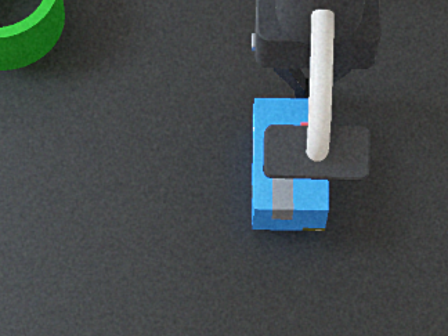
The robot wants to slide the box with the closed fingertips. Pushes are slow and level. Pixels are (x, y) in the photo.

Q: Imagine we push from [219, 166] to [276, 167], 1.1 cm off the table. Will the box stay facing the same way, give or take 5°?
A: Yes.
